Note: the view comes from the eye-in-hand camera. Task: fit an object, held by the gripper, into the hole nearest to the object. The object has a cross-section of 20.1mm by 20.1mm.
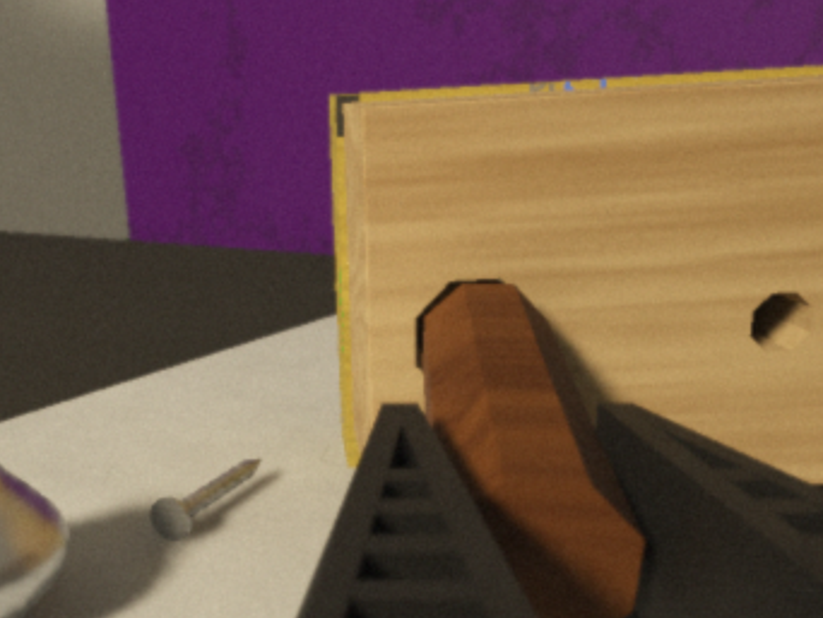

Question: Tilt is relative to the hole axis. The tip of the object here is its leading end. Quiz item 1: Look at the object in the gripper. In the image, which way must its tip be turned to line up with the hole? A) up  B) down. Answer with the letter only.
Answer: B

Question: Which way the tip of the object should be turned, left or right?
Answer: It should be turned to the left.

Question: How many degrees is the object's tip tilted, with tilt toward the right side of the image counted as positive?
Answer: 6°

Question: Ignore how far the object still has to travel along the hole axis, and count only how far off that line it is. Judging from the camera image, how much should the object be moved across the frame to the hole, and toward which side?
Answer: 1 mm toward the left
